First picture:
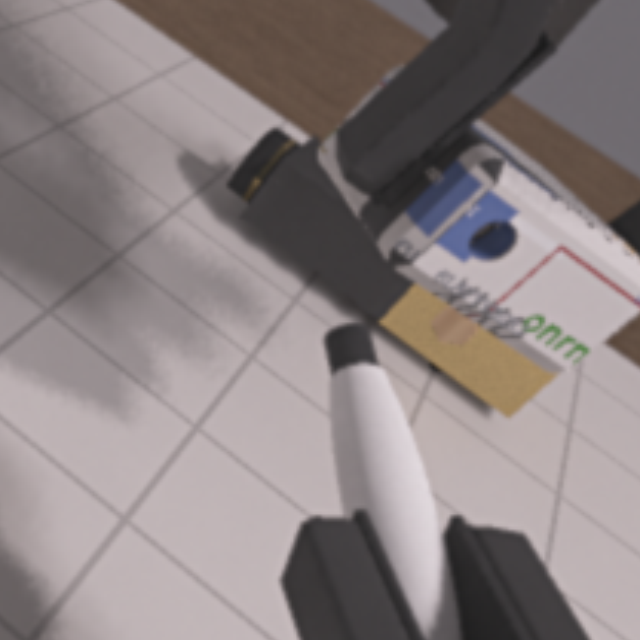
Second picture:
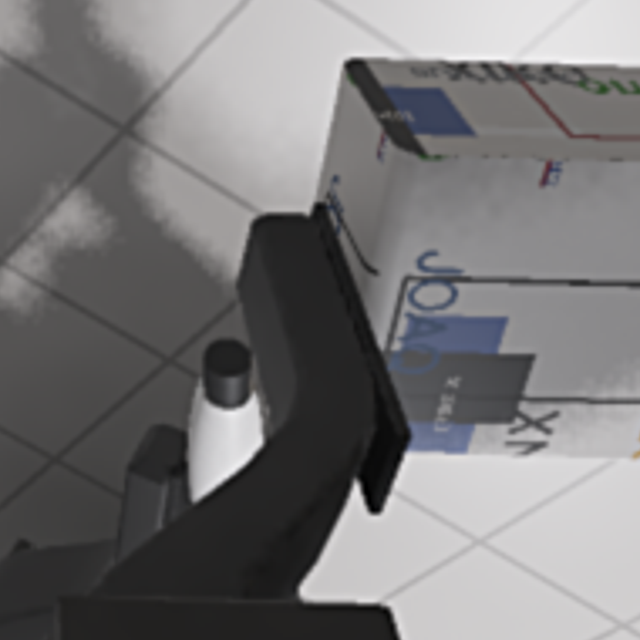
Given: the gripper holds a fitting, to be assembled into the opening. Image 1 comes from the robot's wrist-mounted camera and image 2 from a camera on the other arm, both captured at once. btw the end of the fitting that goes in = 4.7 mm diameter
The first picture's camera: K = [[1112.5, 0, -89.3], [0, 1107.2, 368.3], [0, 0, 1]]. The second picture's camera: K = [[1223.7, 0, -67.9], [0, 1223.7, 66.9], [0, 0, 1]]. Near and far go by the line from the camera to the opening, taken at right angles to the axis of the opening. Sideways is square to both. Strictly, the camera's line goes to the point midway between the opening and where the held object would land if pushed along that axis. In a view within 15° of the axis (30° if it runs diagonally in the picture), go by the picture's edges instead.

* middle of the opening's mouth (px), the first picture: [493, 241]
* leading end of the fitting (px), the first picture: [346, 335]
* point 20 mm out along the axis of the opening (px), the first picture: [583, 346]
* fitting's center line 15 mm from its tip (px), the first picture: [375, 460]
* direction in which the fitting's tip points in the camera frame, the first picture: [0.03, -0.82, 0.57]
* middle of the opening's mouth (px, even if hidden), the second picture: [385, 410]
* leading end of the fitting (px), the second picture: [227, 357]
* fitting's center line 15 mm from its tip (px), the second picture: [225, 432]
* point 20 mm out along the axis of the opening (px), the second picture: [342, 574]
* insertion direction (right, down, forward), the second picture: [0.03, -0.89, -0.46]
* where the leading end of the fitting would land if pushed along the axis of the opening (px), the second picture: [238, 297]
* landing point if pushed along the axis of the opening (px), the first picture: [326, 299]
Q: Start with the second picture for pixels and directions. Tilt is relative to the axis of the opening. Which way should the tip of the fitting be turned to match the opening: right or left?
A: Right
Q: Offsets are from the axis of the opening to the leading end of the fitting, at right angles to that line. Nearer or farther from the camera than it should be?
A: farther
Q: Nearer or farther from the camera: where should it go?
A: nearer
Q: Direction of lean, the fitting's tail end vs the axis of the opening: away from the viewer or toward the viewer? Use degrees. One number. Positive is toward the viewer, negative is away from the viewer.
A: -20
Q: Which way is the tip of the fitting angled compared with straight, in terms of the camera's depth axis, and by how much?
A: Toward the camera, 20°
